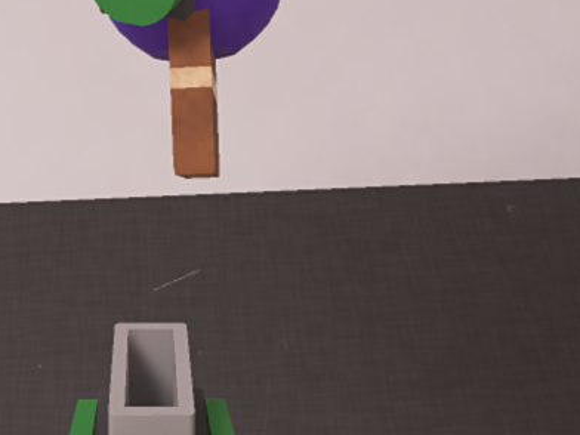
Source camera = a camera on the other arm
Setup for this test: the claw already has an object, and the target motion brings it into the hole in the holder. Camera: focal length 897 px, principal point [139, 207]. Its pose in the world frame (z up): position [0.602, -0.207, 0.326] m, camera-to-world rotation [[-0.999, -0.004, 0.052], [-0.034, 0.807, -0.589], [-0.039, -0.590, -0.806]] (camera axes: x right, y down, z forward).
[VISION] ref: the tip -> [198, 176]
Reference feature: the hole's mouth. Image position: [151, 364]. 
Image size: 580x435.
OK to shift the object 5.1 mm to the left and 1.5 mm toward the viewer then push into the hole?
Not yet. Tilt the object's tail end 2° to the right and 18° toward the viewer, pivoting on its tip. Roll it 6° anticlockwise, as seen from its tail end. Then make that move, and guide it straight in.
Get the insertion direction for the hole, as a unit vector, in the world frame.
[0.00, 0.58, -0.82]
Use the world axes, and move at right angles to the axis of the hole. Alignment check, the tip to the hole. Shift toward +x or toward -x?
+x
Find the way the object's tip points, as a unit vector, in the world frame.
[-0.04, 0.80, -0.59]
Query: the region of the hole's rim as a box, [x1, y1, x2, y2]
[124, 328, 178, 407]
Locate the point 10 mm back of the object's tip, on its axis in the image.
[195, 80]
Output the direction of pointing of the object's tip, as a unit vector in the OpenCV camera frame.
[0.04, 1.00, 0.00]
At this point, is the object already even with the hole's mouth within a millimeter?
no
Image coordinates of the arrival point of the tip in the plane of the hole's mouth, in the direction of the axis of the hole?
[197, 358]
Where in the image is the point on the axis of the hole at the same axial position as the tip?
[149, 180]
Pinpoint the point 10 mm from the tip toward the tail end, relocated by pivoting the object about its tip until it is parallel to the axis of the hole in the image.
[199, 80]
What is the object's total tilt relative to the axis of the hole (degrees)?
18°
